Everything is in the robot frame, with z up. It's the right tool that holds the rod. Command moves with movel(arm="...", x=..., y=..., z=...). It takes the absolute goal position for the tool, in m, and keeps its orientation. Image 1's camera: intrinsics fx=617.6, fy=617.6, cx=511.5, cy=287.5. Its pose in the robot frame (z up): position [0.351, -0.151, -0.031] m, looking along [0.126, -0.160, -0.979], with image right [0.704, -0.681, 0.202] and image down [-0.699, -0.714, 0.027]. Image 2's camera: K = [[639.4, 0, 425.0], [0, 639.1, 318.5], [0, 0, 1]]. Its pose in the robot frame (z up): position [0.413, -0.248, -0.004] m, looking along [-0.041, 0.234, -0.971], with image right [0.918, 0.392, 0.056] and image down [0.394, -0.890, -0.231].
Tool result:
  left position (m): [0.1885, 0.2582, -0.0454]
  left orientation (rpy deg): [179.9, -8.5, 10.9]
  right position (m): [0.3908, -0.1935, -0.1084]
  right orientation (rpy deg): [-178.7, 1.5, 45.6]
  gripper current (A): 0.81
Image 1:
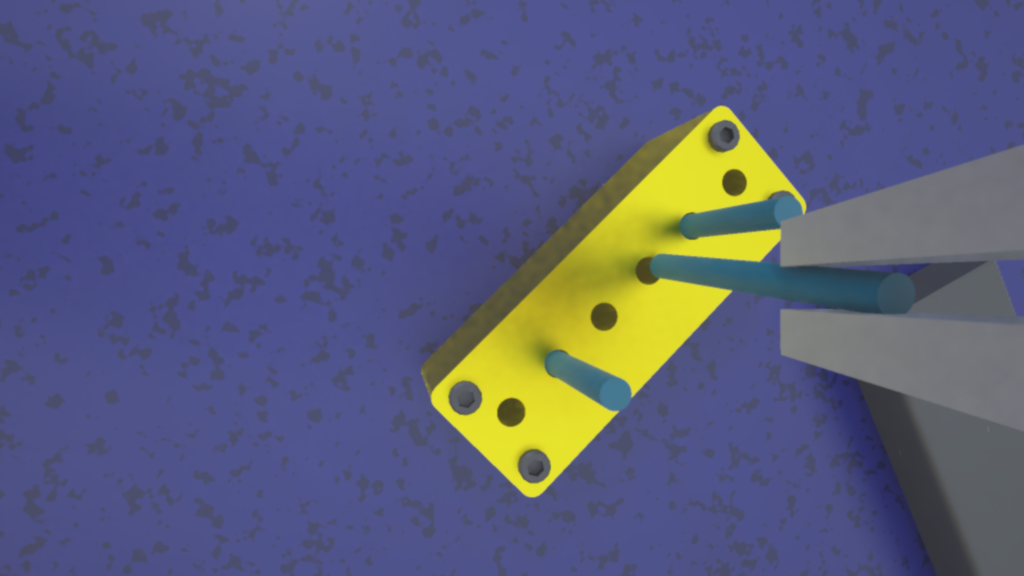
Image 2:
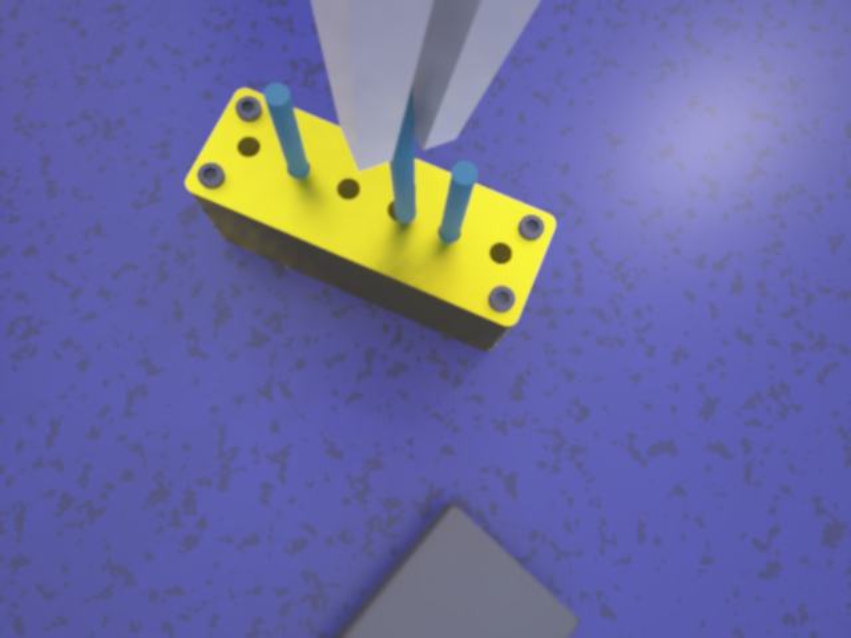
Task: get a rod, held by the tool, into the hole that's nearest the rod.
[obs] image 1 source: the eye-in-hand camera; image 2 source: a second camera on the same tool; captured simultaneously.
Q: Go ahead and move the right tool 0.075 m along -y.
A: movel(arm="right", x=0.3908, y=-0.2685, z=-0.1084)

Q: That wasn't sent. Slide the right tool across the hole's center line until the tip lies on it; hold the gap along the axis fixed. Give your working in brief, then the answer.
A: Now at [0.3908, -0.1935, -0.1084]
Move by [-0.0022, 0.0007, 0.0000]
x: 0.3908 - 0.0022 = 0.3886
y: -0.1935 + 0.0007 = -0.1928
z: -0.1084 + 0.0000 = -0.1084
Answer: movel(arm="right", x=0.3886, y=-0.1928, z=-0.1084)
